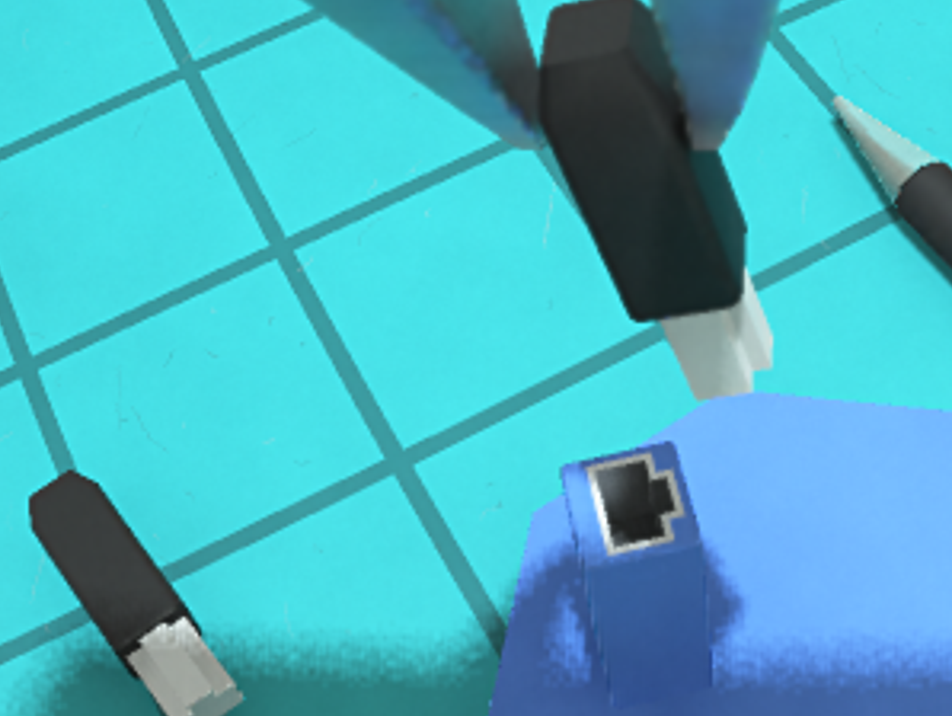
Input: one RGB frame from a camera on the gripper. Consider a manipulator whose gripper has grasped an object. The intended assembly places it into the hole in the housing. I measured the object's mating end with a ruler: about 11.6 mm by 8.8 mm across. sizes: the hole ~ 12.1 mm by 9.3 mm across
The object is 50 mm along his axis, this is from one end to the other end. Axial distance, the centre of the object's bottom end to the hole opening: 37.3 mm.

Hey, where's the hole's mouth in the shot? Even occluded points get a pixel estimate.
[629, 503]
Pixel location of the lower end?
[726, 360]
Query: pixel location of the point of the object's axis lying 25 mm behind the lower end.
[662, 209]
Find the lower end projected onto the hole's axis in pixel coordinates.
[607, 349]
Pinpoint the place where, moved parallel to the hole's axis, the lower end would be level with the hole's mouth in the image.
[734, 513]
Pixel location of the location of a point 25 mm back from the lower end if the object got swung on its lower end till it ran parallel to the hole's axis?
[720, 229]
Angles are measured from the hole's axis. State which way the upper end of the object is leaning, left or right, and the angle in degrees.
Left, 14 degrees
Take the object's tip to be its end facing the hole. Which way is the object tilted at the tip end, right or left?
Right
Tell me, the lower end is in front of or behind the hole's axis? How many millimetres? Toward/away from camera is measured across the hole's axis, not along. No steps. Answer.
3.0 mm in front
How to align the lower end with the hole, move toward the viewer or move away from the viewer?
away
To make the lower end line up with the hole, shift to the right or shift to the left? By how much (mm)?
13.7 mm left
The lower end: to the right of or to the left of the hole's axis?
right
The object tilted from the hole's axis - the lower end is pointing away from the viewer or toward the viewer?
toward
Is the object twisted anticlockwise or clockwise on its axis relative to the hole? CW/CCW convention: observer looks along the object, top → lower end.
clockwise
